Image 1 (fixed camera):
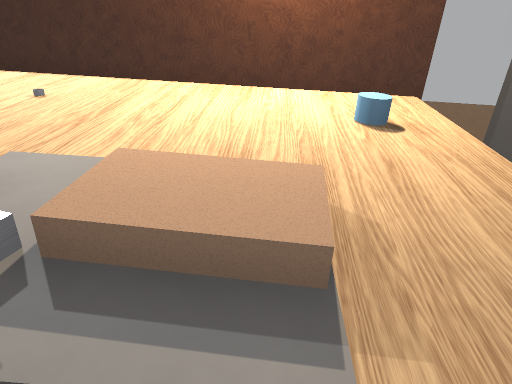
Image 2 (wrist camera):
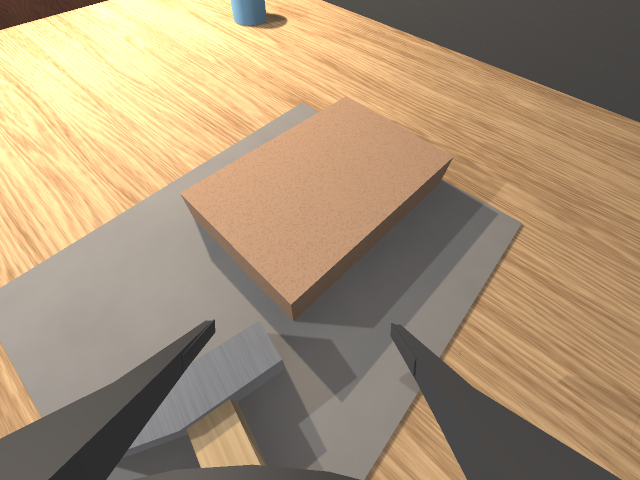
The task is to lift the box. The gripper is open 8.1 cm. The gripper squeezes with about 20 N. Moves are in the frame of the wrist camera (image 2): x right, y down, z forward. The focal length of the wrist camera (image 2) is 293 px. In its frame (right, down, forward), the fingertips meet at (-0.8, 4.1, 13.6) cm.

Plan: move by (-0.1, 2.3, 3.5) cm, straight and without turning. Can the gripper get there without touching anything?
No.

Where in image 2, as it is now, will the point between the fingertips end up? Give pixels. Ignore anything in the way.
(304, 349)
